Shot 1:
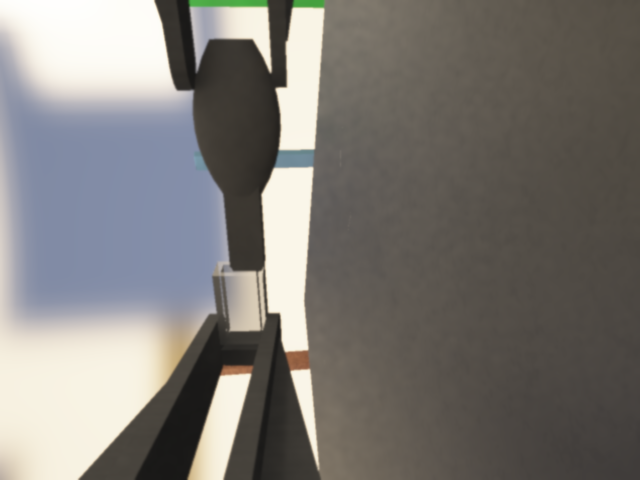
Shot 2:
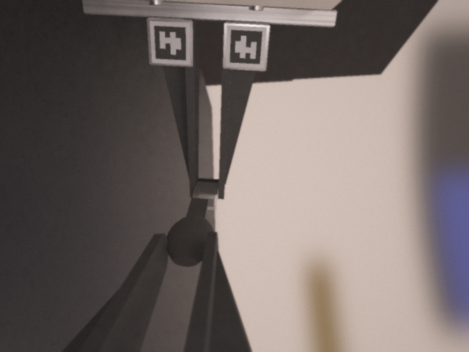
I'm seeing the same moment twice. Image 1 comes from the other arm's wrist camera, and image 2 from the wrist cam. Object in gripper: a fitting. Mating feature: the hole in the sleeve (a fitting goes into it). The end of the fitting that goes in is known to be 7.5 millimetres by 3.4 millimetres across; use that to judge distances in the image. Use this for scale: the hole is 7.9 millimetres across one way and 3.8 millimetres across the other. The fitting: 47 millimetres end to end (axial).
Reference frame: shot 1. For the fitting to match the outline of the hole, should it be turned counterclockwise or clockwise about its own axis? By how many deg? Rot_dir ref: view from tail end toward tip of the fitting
3° counterclockwise
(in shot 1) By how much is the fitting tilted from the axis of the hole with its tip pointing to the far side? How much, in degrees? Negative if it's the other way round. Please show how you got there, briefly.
If it were straight, the fitting would be seen about 62° from end-on
It's seen about 65° from end-on
Its tail end leans 65 - 62 = 3° to the far side, so its tip points to the near side
So: -3
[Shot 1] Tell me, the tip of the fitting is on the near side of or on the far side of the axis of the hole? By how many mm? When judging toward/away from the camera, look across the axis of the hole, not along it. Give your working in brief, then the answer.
Shot 1: tip at [248, 268], hole at [239, 268]
Shot 2: tip at [200, 201], hole at [204, 202]
Let g be the gap along the axis, d the offset away from shot 1's camera, and s the offset to the right in shot 1
s ≈ 2.0 mm
In shot 1 it looks -0.3 mm out along the axis: 0.89 g + 0.46 d = -0.3
In shot 2 it looks -0.2 mm out along the axis: 0.38 g + 0.87 d + 0.32 s = -0.2
Solving: g = 0.2 mm, d = -1.1 mm
So: 1.1 mm to the near side
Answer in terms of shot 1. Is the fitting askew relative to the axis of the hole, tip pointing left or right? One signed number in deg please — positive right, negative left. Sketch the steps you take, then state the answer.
Tip at [248, 268]
30 mm back along its center line: [238, 132]
If it were straight, that would be at [236, 134]
The difference has a component of 1.4 px right
At about 5.12 px/mm, that's 1.4 / 5.12 = 0.3 mm
Its tail end leans asin(0.3 / 30) = 1° that way, so its tip points left
So: -1
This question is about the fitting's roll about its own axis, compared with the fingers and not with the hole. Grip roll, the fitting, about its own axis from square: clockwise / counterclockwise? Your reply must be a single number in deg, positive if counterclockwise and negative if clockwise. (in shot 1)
-7
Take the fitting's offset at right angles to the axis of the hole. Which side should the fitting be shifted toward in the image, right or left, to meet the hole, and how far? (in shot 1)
Left, 2.0 mm
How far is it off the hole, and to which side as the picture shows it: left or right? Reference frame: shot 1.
2.0 mm to the right
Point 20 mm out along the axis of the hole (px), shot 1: [231, 183]
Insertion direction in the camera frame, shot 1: [0.01, 0.91, 0.42]
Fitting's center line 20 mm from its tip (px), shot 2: [194, 222]
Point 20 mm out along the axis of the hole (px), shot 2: [200, 221]
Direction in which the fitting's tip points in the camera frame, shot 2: [0.01, -0.34, 0.94]
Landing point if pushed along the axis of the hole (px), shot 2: [200, 200]
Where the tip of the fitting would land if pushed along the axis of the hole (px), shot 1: [248, 269]
